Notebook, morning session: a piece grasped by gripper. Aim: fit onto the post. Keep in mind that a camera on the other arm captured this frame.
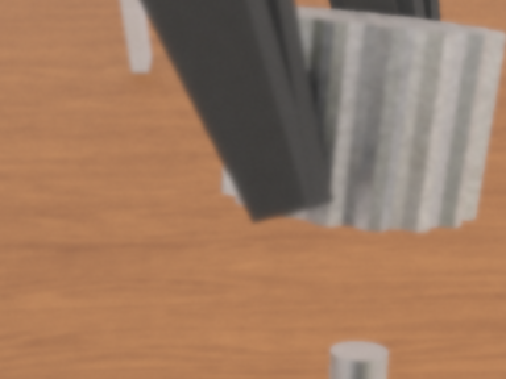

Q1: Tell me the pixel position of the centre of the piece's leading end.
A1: [348, 197]
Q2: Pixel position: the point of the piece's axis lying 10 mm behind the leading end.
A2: [361, 86]
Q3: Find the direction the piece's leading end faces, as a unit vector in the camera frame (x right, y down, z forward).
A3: [-0.10, 0.91, 0.41]
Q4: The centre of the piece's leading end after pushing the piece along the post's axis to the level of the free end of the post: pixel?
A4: [341, 342]
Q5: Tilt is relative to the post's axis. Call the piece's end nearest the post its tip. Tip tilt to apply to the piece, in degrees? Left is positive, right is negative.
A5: -4°
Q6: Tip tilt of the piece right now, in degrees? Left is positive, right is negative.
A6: +4°
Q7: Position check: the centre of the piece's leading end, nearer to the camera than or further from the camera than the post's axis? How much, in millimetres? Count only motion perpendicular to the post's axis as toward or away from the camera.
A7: 2 mm further
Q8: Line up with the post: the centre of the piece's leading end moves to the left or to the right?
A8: right
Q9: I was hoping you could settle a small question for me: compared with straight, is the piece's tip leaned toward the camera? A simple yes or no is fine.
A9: No
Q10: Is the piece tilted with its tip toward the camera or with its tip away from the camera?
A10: It's tilted 2° with its tip away from the camera.
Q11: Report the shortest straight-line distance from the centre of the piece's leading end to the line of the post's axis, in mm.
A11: 3
